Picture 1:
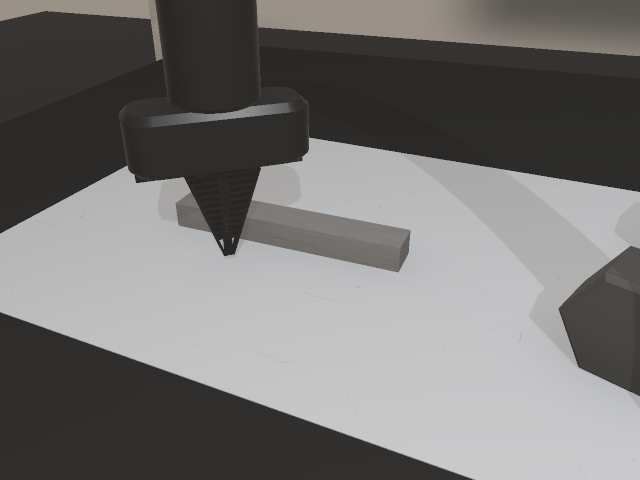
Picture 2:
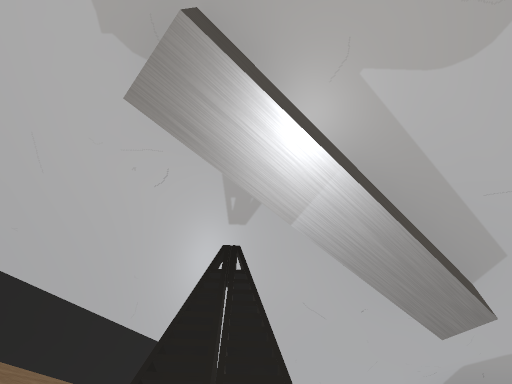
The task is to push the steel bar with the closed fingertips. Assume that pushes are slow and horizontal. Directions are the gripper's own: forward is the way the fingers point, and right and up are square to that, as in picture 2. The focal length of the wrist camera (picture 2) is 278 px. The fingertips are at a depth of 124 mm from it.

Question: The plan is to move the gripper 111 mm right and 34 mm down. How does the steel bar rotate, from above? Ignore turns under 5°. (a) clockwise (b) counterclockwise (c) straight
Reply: b

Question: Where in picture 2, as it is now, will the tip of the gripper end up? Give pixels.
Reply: (447, 301)

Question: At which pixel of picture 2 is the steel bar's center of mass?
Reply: (354, 221)

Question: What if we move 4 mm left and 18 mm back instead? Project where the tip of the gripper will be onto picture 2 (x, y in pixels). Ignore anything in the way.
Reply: (217, 282)

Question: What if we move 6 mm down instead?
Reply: (232, 257)

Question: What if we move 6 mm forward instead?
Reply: (232, 239)
